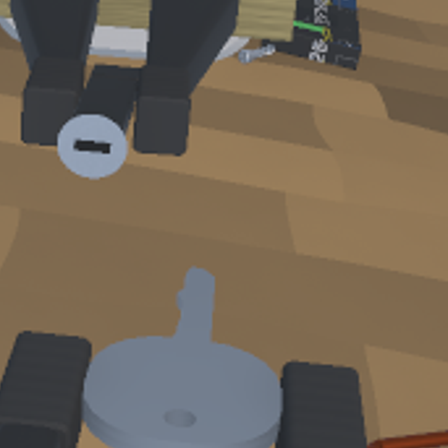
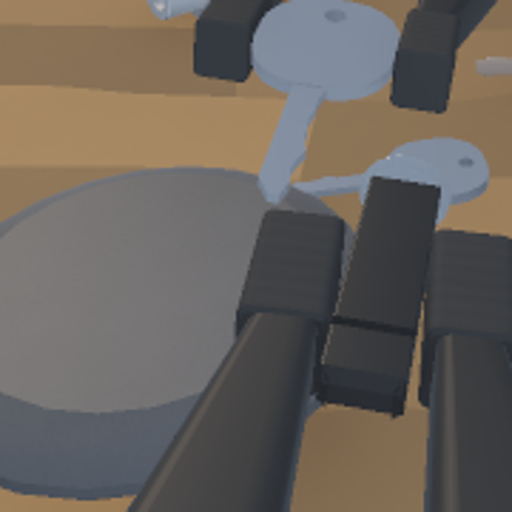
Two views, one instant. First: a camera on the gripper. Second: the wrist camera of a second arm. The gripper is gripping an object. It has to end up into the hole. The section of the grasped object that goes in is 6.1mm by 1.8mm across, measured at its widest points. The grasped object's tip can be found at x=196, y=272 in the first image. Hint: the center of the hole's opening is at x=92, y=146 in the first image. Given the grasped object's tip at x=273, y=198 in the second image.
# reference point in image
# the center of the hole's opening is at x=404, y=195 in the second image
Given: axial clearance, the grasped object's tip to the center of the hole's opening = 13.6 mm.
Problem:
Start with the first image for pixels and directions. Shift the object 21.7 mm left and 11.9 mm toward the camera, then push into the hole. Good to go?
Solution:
No. Tilt the object's tail end 7.0° away from the camera, pivoting on its tip. Then make that move, and slide it straight in.
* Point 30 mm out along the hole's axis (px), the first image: x=61, y=232
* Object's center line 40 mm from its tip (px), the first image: x=181, y=403
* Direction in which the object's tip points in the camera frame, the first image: [0.04, -0.21, 0.98]
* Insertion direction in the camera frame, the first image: [0.05, -0.33, 0.94]
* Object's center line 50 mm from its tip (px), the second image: x=339, y=8
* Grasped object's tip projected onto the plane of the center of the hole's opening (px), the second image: x=249, y=258
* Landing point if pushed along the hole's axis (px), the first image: x=201, y=232
